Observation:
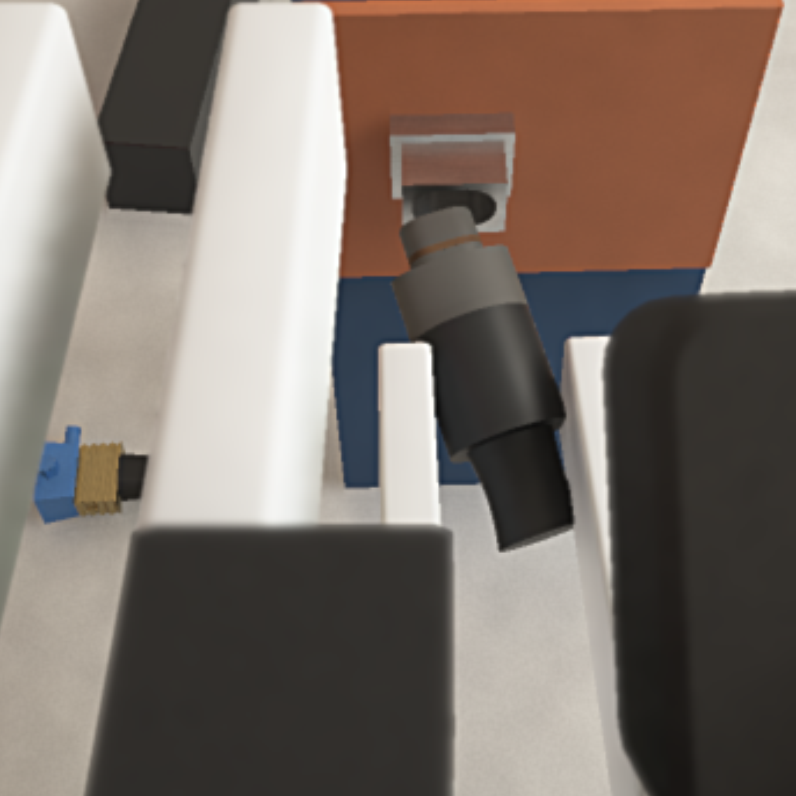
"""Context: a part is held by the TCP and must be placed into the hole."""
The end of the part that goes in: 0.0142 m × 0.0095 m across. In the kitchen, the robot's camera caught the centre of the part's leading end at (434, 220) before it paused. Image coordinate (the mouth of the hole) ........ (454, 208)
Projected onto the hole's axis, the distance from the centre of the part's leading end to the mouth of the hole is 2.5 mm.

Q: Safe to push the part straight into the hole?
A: Not yet. Tilt the part's rear end 16° to the left and 17° nearer to the camera, pivoting on its leading end. Shift the part 3.9 mm to the right. Then guide it straight in.
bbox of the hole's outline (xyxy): [412, 189, 496, 227]
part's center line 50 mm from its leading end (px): (522, 476)
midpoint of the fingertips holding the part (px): (495, 379)
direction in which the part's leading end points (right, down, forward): [-0.32, -0.88, 0.36]
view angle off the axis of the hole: 52°
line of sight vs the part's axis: 71°
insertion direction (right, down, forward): [-0.04, -0.77, 0.64]
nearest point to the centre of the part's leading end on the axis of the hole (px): (454, 219)
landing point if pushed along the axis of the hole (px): (433, 210)
